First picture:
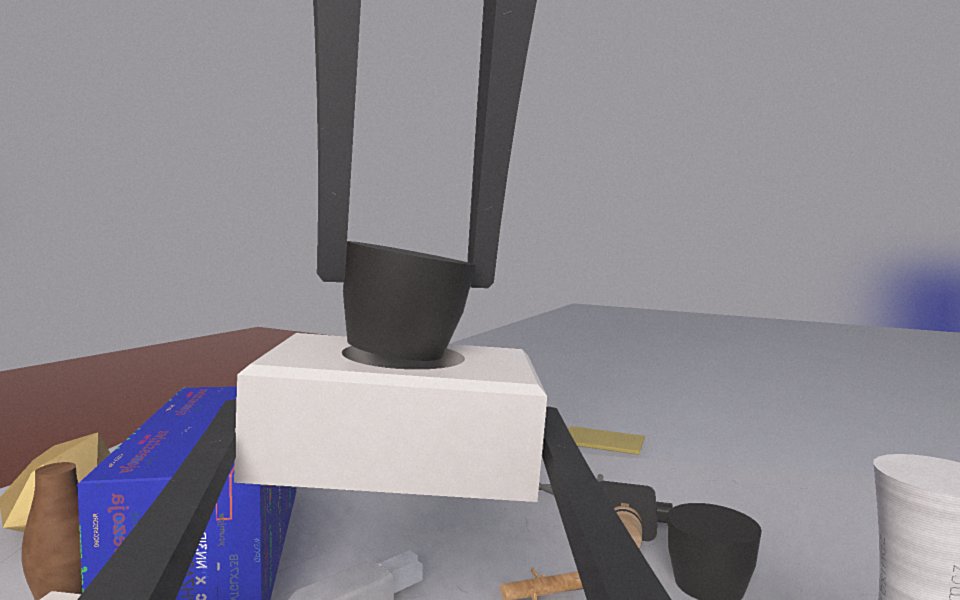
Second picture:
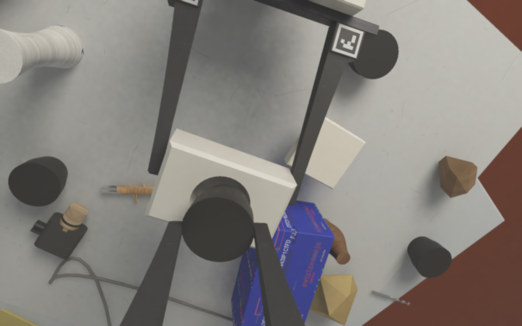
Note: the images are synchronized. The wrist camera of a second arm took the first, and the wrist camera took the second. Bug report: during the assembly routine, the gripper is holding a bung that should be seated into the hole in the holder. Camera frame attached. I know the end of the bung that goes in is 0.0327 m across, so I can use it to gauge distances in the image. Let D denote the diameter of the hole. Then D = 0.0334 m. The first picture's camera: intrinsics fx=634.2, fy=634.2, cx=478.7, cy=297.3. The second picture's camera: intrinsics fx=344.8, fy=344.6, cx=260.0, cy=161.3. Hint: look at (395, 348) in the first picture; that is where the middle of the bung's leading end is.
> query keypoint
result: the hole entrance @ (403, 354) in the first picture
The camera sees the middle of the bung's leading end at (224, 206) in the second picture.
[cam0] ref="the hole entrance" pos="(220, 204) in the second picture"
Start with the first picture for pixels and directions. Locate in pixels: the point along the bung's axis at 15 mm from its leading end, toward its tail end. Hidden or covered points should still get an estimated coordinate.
(405, 294)
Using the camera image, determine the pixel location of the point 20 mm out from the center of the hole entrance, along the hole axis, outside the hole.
(408, 281)
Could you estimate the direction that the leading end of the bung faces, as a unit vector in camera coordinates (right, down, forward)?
[-0.18, 0.98, 0.08]
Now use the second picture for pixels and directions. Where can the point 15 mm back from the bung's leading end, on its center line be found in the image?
(220, 219)
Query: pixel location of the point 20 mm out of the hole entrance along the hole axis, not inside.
(219, 222)
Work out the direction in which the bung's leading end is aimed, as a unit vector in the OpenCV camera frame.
[0.02, -0.32, 0.95]
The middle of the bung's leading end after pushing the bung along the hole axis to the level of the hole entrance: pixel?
(224, 205)
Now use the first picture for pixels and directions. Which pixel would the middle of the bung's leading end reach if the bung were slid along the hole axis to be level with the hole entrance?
(395, 354)
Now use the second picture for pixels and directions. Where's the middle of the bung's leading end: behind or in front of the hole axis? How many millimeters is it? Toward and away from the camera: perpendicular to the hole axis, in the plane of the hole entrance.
0.3 mm behind
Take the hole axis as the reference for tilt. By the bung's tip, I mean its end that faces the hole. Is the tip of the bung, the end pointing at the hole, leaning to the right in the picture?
Yes
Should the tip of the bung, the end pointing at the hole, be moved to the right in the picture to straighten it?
No
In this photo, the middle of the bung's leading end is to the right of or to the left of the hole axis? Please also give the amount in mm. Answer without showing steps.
2.4 mm right
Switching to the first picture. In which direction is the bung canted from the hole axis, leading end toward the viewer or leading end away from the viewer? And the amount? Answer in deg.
1° toward
